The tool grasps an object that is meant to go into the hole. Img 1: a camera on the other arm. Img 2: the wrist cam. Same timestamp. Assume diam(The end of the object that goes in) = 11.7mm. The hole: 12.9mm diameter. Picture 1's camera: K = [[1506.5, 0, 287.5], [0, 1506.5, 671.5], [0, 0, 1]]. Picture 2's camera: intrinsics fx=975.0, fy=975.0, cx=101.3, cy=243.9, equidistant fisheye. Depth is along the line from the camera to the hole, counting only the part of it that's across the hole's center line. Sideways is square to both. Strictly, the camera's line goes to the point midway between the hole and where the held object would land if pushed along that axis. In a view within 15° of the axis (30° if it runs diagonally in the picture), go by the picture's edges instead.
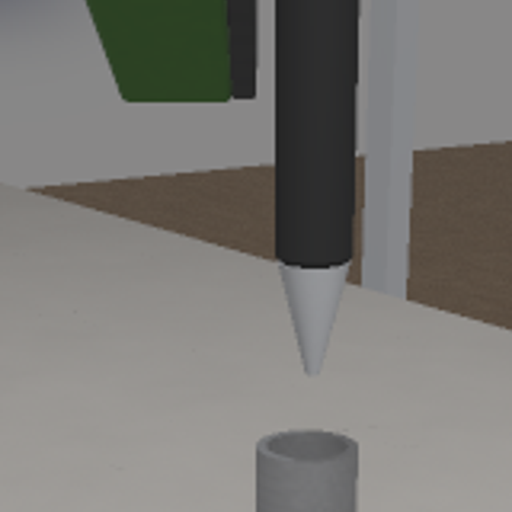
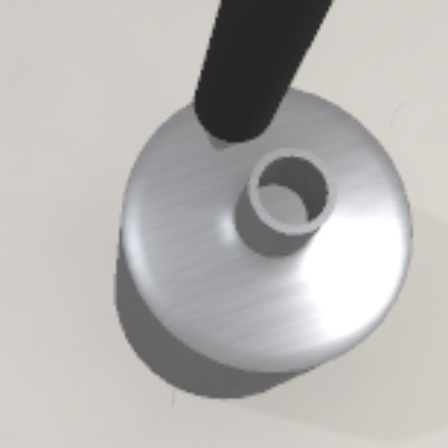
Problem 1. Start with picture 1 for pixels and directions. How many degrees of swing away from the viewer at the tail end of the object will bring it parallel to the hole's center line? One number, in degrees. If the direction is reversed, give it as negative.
1

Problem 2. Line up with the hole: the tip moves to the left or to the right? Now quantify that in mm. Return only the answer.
0.6 mm left

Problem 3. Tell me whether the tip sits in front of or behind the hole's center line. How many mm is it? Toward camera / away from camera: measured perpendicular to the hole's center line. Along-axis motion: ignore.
15.4 mm behind

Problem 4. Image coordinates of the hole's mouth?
(307,445)

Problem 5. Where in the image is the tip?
(312,373)

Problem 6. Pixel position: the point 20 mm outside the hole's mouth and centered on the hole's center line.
(309,318)

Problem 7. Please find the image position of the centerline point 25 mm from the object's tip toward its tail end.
(314,217)

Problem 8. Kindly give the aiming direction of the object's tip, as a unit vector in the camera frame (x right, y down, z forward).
[0.00, 0.89, 0.46]

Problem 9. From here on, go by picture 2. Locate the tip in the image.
(218,143)

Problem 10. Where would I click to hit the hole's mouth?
(293,190)

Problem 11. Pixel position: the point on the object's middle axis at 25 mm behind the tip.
(239,90)

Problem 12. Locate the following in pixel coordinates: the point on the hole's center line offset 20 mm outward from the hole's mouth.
(317,155)

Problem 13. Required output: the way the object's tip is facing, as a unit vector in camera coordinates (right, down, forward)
[-0.01, 0.22, 0.98]

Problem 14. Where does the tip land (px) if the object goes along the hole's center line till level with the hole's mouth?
(213,157)

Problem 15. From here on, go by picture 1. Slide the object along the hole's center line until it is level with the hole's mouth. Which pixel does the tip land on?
(311,416)

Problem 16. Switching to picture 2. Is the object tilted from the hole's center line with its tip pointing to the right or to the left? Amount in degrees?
1° left
